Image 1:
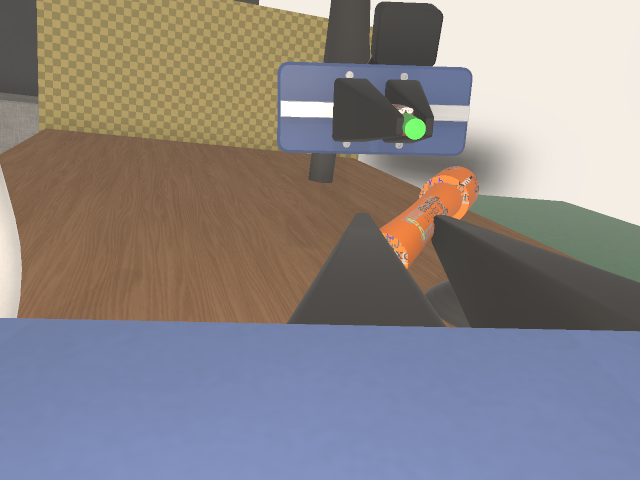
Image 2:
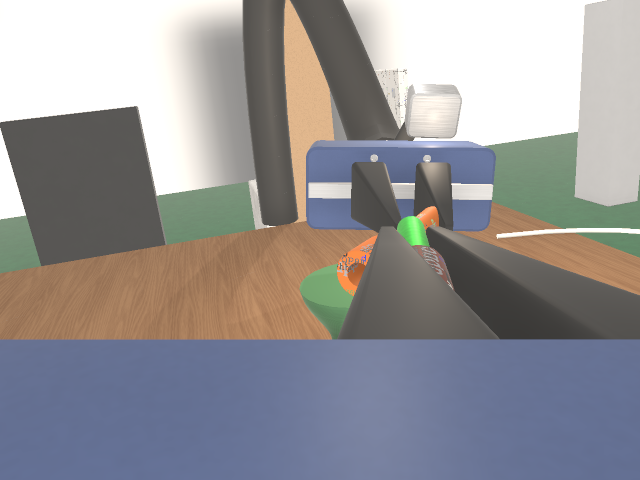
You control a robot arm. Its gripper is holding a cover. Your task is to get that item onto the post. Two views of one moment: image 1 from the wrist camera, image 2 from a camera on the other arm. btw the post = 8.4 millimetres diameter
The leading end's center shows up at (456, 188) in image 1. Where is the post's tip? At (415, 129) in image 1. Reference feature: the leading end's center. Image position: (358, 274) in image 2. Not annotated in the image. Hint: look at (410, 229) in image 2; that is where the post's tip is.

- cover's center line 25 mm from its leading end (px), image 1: (442, 201)
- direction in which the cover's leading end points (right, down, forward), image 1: [0.43, -0.27, 0.86]
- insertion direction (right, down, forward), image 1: [0.06, -0.30, 0.95]
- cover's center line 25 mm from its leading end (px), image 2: (385, 255)
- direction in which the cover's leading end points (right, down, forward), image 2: [-0.47, 0.25, -0.84]
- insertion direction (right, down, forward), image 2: [-0.12, 0.30, -0.95]
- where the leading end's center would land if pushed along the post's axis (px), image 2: (357, 289)
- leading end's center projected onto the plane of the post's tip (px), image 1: (449, 181)
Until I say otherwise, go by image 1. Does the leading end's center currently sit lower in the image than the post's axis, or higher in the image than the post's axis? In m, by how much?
0.0216 m lower
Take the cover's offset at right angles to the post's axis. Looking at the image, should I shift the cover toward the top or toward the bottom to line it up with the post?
Shift it toward the top of the image.
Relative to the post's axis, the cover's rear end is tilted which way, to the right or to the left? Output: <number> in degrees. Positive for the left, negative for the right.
22
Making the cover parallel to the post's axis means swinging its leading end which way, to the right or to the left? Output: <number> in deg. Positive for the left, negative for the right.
22
